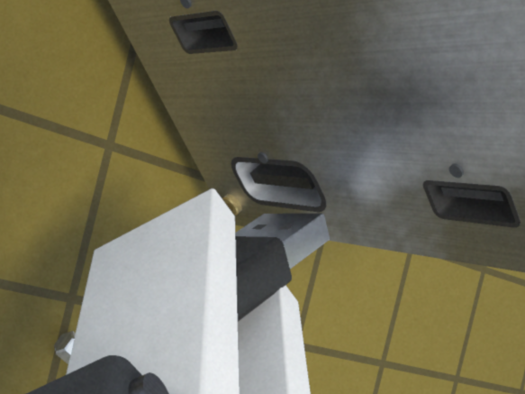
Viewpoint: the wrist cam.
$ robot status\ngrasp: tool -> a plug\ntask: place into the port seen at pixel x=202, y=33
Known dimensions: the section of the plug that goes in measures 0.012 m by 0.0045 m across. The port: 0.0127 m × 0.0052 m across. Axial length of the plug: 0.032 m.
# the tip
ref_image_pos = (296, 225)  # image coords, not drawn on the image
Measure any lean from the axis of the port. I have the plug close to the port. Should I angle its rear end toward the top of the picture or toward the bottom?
Bottom
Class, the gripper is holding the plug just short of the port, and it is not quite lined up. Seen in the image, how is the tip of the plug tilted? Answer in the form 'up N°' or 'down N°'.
down 8°
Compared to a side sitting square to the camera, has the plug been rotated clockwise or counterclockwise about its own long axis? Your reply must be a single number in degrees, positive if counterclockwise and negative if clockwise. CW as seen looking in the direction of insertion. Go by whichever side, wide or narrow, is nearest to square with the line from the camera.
-28
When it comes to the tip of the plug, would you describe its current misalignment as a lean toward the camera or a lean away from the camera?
Away
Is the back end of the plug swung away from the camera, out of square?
No
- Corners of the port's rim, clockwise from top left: (171, 21), (220, 14), (235, 45), (186, 50)
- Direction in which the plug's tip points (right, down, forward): [0.64, -0.43, 0.64]
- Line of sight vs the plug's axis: 43°
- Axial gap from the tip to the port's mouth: 5 mm
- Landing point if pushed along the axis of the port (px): (317, 206)
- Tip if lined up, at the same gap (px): (178, 51)
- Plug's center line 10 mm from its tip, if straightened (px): (255, 264)
